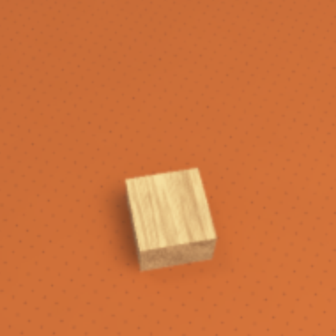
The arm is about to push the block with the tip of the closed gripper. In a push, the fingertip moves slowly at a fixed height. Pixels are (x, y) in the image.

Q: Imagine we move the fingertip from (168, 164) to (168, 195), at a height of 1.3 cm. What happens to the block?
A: It slides along with almost no turn.
